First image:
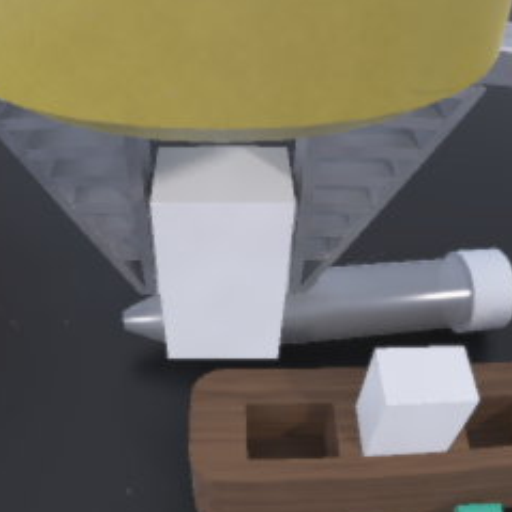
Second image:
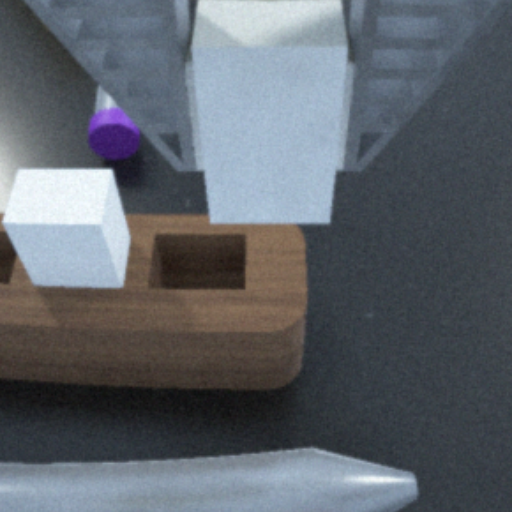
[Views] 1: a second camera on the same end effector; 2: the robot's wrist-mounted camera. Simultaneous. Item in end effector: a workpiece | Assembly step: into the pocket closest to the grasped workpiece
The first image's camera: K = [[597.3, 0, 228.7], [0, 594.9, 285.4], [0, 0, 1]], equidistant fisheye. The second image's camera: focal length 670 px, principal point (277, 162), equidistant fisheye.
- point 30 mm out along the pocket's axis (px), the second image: (183, 166)
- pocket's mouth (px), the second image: (198, 261)
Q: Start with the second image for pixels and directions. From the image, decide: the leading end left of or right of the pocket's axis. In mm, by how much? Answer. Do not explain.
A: 15 mm right
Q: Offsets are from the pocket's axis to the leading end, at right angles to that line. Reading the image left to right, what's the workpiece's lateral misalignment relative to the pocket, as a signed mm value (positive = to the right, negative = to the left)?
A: +15 mm
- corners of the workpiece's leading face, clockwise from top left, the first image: (172, 302), (273, 301), (277, 358), (168, 358)
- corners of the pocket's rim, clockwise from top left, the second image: (154, 233), (246, 234), (245, 289), (147, 288)
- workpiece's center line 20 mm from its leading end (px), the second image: (269, 106)
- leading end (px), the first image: (222, 329)
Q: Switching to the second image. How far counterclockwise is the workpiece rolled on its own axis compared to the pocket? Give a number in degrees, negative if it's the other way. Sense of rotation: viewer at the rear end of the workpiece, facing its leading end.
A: 0
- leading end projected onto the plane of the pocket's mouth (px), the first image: (223, 409)
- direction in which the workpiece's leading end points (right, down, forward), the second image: [-0.01, 0.67, 0.74]
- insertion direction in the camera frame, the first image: [-0.01, 0.67, 0.74]
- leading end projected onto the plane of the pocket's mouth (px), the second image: (270, 284)
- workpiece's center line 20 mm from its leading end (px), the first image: (222, 253)
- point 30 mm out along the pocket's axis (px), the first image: (306, 353)
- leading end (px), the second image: (269, 191)
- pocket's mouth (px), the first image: (291, 430)
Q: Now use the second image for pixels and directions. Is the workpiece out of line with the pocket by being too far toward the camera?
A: Yes
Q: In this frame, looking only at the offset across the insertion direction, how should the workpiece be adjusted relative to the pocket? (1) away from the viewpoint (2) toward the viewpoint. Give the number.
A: 1
